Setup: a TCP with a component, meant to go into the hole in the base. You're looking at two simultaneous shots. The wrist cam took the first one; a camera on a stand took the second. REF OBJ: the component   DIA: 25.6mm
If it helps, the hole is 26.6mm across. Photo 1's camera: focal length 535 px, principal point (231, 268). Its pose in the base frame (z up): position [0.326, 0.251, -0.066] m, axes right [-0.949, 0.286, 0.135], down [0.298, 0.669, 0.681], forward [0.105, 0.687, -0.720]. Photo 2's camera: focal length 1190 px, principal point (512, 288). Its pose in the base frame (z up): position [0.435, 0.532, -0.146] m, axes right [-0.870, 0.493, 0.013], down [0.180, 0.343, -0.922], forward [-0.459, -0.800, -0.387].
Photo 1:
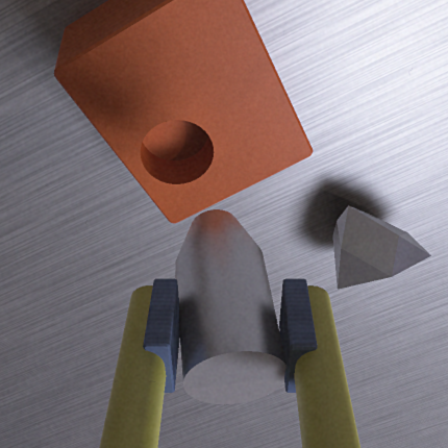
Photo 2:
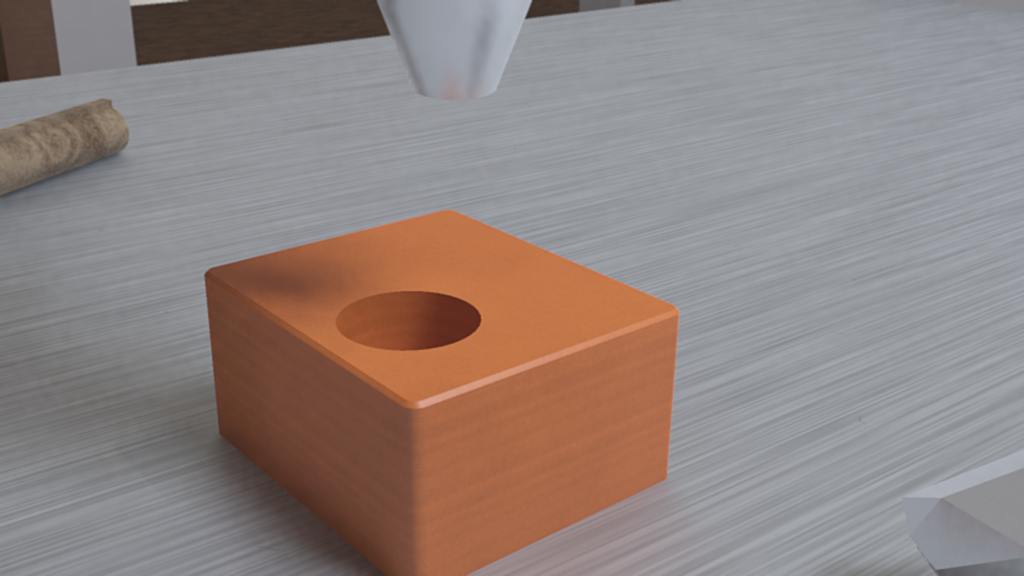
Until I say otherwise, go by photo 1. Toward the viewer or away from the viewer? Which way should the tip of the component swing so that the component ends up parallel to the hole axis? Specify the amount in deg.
away, 6 degrees
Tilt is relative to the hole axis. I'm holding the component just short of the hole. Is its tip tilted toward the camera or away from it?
Toward the camera.
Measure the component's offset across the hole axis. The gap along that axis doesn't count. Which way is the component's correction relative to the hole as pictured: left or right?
Left
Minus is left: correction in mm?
-9 mm
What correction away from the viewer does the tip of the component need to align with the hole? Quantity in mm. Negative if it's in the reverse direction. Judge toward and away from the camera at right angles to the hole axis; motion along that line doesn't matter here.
-1
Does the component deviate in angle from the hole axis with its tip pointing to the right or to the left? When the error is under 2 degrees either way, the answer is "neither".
neither
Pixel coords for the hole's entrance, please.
(177, 153)
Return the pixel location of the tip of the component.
(214, 226)
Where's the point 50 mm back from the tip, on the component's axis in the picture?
(234, 370)
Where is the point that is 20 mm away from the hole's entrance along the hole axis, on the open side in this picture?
(181, 185)
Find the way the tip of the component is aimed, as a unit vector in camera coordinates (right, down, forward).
[-0.12, -0.76, 0.64]
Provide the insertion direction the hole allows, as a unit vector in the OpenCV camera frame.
[-0.13, -0.68, 0.72]
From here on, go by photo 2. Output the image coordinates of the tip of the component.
(454, 85)
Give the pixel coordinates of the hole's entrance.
(408, 319)
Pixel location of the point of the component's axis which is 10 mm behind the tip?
(454, 27)
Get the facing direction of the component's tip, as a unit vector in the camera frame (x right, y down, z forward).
[-0.02, 0.88, 0.48]
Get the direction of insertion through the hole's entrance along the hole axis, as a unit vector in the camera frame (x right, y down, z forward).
[-0.01, 0.92, 0.39]
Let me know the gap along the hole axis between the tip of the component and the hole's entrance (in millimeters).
43 mm
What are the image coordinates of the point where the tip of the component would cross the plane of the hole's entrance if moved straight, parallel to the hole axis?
(455, 316)
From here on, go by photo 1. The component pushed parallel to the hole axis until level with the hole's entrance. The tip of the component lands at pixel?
(201, 153)
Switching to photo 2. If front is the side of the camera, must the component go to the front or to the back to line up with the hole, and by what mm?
To the front, 1 mm.
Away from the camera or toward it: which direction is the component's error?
Away from the camera.
